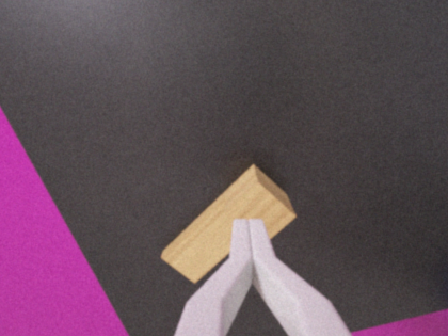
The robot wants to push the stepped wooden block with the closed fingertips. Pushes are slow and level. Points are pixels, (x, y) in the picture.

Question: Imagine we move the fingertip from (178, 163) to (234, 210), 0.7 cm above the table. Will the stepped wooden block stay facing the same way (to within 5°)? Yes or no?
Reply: Yes
